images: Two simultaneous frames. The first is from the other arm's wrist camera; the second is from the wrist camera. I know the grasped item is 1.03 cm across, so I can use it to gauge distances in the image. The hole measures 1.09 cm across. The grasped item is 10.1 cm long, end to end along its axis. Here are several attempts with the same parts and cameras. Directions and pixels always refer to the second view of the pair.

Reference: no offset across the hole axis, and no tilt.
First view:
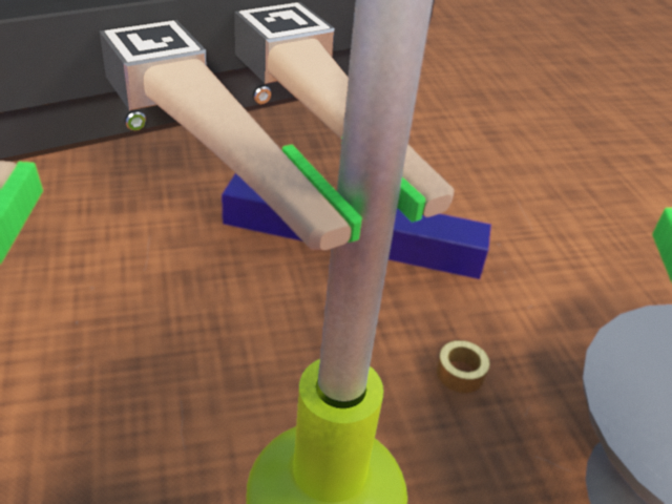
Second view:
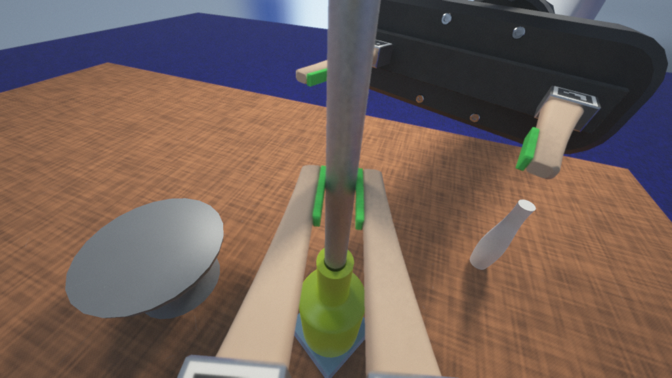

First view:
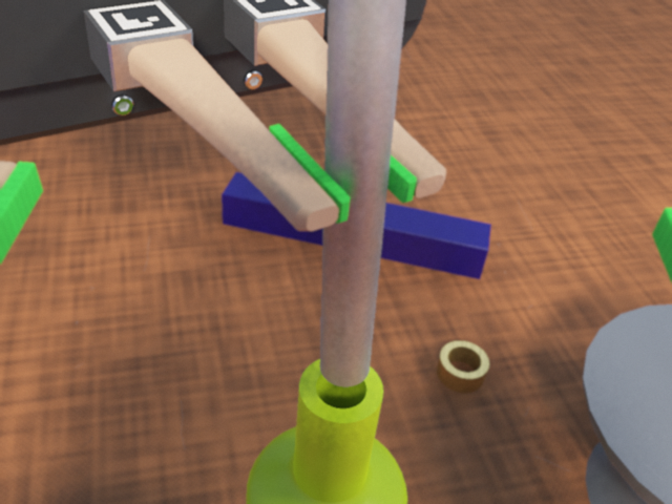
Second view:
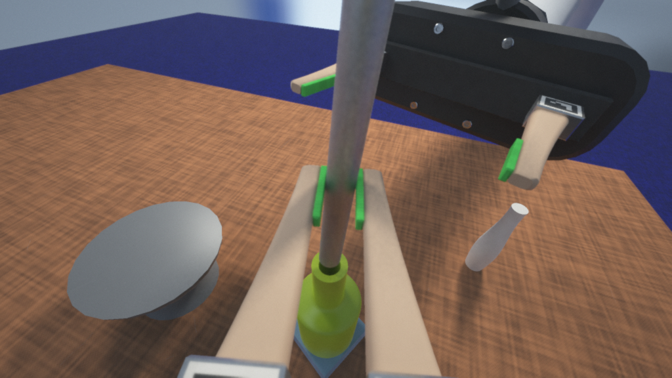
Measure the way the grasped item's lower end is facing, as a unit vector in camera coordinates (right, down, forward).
[-0.10, 0.71, 0.69]
